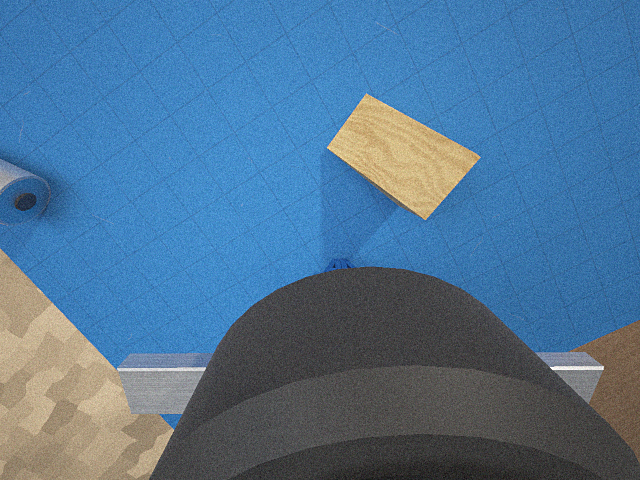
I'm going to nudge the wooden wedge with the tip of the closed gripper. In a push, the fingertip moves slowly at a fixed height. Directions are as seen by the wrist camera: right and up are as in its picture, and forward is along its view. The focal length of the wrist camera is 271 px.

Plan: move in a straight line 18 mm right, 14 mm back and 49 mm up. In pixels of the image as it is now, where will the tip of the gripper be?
(378, 166)

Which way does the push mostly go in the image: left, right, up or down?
up

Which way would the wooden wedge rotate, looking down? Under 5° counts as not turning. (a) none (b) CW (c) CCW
b

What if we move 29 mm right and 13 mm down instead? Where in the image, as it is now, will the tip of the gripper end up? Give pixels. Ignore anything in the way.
(394, 291)

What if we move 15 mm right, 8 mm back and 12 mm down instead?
(370, 293)

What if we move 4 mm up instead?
(339, 260)
